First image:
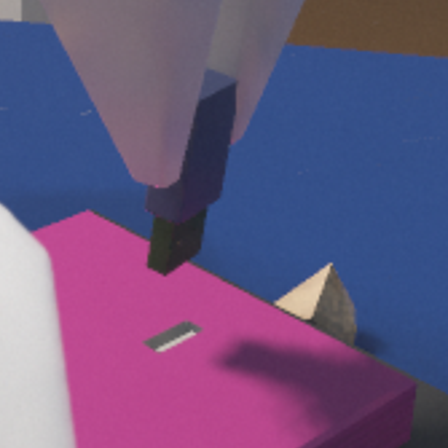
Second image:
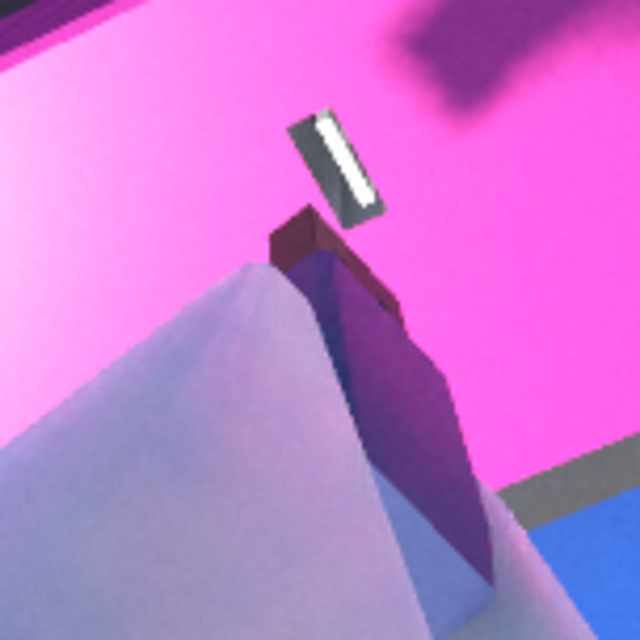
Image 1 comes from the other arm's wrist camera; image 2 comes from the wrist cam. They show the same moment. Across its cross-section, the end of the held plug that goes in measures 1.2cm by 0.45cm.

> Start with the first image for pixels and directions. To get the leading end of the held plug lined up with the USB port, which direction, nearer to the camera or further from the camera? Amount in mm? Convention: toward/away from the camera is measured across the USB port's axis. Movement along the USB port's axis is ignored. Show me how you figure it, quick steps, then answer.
The first image: leading end at x=173, y=260, USB port at x=173, y=336
The second image: leading end at x=334, y=268, USB port at x=337, y=170
Let g be the gap along the axis, d the offset away from the first image's camera, and s the offset to the right in the first image
s ≈ -0.7 mm
In the first image it looks 13.9 mm out along the axis: 0.85 g + 0.53 d = 13.9
In the second image it looks -0.6 mm across the axis (right is positive): -0.93 d + 0.37 s = -0.6
Solving: g = 16.1 mm, d = 0.4 mm
Answer: Nearer, 0.4 mm
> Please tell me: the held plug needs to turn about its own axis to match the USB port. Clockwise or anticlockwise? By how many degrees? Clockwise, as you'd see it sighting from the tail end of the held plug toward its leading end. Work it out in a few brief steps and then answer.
Across its leading end, its midline runs from x=163, y=255 to x=183, y=265
Matched to the USB port, that would run from x=164, y=255 to x=181, y=265
So it's rolled about 12° anticlockwise
Answer: Clockwise, 12 deg
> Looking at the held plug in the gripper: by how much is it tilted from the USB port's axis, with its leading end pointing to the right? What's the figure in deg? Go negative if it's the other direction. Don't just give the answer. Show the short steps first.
Leading end at x=173, y=260
30 mm back along its center line: x=197, y=115
If it were straight, that would be at x=180, y=111
The difference has a component of 16.9 px to the right
At about 5.67 px/mm, that's 16.9 / 5.67 = 3.0 mm
Its tail end leans asin(3.0 / 30) = 6° that way, so its leading end points to the left
Answer: -6
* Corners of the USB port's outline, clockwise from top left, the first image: x=140, y=342, x=187, y=319, x=204, y=329, x=158, y=353
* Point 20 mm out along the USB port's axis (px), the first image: x=177, y=243
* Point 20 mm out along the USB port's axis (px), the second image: x=342, y=289
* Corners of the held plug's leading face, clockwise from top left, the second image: x=266, y=235, x=309, y=201, x=401, y=301, x=359, y=334
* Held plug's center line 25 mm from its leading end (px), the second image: x=364, y=446
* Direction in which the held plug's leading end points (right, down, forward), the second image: [-0.10, -0.31, 0.95]
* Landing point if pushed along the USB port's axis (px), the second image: x=331, y=175
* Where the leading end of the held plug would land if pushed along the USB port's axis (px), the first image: x=169, y=334
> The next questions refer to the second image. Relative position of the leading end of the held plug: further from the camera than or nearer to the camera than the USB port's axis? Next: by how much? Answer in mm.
Further, 0.5 mm
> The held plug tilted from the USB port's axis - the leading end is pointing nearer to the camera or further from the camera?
Further
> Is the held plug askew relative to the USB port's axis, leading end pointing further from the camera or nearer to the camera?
Further
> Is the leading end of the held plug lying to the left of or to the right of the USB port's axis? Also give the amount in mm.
Left, 0.6 mm
